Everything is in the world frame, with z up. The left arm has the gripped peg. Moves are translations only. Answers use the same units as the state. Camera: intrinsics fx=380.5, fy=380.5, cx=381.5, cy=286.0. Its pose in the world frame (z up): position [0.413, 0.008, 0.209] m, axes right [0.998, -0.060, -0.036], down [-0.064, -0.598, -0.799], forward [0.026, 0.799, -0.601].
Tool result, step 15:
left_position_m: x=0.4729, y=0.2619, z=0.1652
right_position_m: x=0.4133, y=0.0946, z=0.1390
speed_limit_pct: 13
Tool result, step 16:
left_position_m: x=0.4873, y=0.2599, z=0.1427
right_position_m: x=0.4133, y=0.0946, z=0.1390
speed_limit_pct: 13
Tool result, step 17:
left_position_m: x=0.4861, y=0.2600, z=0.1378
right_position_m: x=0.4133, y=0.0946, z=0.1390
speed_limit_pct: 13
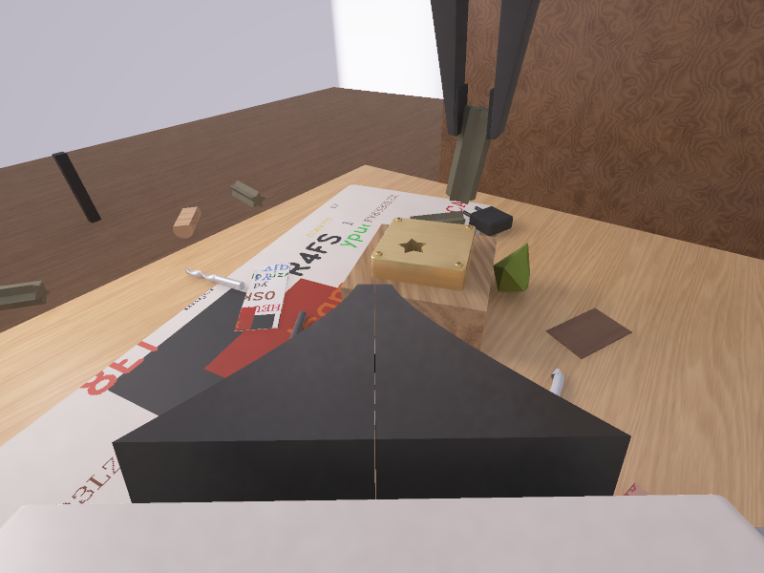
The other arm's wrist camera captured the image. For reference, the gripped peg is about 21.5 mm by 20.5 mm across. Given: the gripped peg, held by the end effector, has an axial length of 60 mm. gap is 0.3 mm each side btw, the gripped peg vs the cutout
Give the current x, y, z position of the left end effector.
x=0.4861, y=0.2600, z=0.1378
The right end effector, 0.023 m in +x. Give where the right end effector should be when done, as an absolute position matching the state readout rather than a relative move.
x=0.4363, y=0.0946, z=0.1390
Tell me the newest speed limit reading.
13%
